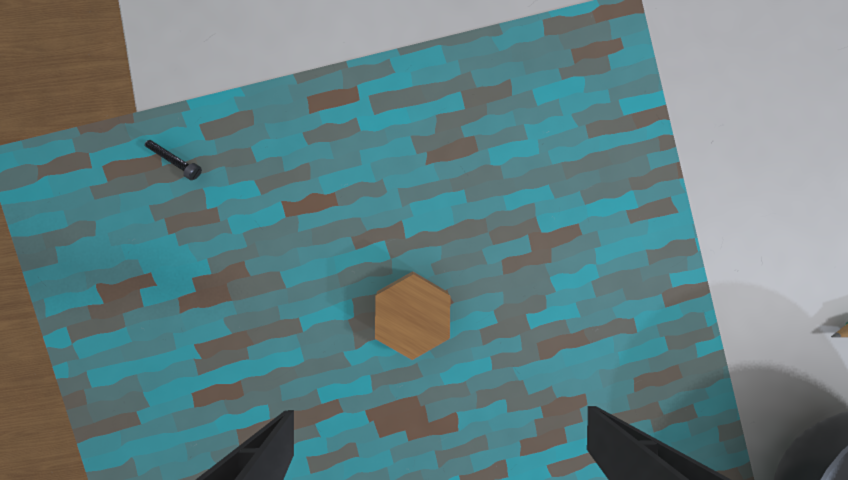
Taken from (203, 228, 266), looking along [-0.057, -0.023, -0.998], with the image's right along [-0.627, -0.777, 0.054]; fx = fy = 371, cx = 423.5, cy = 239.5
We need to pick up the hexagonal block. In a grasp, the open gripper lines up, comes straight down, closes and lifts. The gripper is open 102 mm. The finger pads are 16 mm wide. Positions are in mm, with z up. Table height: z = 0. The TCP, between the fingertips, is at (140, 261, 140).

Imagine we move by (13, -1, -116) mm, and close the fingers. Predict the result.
The fingers miss it, and close on air.

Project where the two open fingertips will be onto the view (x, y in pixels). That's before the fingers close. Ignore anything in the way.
(334, 318) and (490, 318)

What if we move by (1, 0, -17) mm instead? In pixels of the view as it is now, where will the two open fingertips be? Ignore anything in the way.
(304, 407) and (565, 404)
